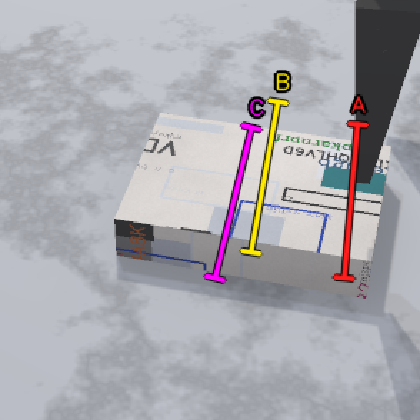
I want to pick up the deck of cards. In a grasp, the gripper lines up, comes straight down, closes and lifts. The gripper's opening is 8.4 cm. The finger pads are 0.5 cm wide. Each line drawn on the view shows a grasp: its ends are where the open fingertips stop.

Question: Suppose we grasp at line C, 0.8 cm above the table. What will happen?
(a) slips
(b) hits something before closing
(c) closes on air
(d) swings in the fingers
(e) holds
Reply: e
